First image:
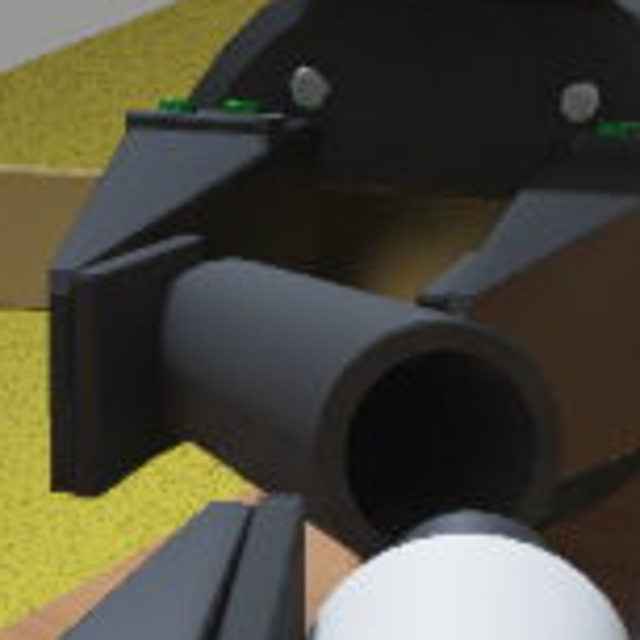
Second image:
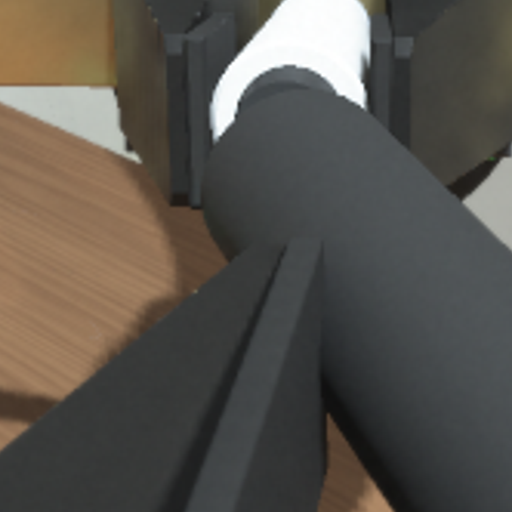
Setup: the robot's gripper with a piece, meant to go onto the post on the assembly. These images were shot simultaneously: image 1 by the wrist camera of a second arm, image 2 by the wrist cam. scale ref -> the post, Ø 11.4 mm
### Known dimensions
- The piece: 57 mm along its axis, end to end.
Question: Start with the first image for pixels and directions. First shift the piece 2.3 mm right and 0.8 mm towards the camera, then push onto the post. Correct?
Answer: Not yet. Swing the piece's tail end 20° right and 13° towards the camera, pivoting on its leading end. Then make that move, and guide it straight on.

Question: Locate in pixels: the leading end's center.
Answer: (442, 453)

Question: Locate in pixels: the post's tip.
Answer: (474, 554)

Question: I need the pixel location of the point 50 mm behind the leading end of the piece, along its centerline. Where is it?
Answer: (252, 365)

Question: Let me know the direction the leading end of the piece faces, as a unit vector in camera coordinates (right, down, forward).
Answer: [0.32, 0.26, -0.91]

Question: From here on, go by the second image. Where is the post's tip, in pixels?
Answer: (282, 145)

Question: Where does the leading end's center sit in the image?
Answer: (298, 186)

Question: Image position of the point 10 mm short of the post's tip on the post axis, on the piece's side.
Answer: (275, 163)

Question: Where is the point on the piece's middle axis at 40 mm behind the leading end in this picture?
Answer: (496, 424)

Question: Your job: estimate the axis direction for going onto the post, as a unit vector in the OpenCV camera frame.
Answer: [-0.04, -0.34, 0.94]

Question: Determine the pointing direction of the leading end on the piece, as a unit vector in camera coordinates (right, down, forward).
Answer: [-0.38, -0.51, 0.78]

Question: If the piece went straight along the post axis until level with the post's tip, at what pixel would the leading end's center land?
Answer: (307, 153)

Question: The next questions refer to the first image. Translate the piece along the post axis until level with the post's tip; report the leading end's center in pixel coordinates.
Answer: (432, 564)

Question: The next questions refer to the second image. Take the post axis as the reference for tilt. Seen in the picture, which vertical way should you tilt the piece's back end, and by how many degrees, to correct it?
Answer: Up, 12°

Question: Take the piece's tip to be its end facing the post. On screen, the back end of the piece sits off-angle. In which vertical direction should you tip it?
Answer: Up

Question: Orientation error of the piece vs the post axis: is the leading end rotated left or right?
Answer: Left

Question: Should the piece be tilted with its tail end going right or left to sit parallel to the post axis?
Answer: Left
